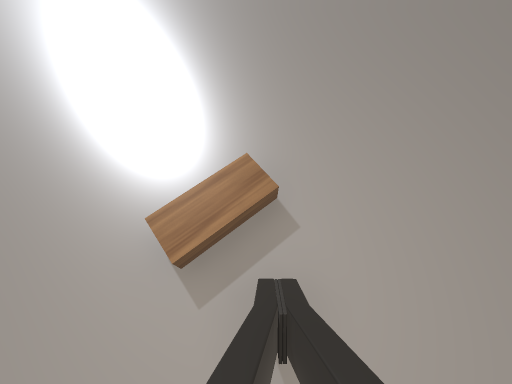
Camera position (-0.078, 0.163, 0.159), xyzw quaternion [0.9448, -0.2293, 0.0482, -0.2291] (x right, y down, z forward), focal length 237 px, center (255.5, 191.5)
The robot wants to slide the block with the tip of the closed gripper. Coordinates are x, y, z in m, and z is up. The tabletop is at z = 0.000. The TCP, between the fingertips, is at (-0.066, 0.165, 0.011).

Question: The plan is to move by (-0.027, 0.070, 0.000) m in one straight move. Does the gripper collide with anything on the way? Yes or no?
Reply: Yes

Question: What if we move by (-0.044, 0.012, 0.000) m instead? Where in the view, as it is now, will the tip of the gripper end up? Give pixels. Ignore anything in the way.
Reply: (196, 317)

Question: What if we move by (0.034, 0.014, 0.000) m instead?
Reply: (314, 249)
